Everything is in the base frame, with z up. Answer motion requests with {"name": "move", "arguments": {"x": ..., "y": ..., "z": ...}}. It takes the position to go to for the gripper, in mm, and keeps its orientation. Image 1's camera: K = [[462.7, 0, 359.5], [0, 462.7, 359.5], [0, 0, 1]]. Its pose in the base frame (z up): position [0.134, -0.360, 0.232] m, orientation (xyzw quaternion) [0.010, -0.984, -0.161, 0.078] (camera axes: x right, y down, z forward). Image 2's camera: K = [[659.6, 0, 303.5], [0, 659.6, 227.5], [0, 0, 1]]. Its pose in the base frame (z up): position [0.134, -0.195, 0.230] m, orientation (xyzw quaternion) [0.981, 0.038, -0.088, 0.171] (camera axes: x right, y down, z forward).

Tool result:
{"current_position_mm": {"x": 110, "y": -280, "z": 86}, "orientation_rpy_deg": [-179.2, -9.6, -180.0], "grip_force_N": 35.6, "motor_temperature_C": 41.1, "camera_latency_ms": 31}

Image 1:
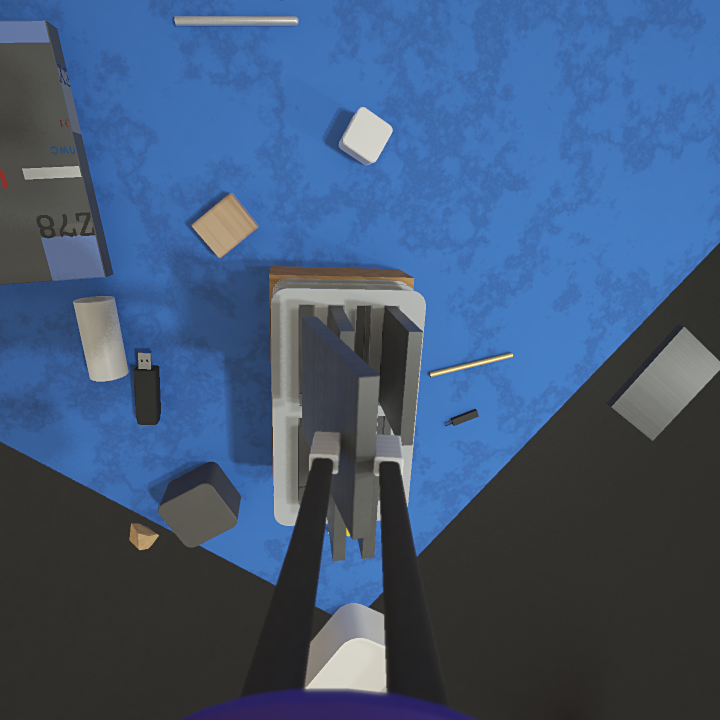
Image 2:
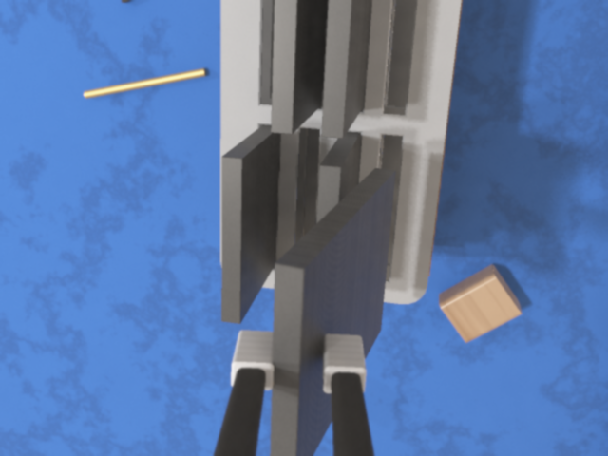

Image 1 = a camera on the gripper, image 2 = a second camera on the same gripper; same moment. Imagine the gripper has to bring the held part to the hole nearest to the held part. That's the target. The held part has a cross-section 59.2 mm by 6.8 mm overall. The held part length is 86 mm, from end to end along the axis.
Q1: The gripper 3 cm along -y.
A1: {"name": "move", "arguments": {"x": 110, "y": -310, "z": 86}}

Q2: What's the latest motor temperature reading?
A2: 41.1 C

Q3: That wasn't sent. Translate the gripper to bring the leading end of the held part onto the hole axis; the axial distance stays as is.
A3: {"name": "move", "arguments": {"x": 109, "y": -277, "z": 86}}
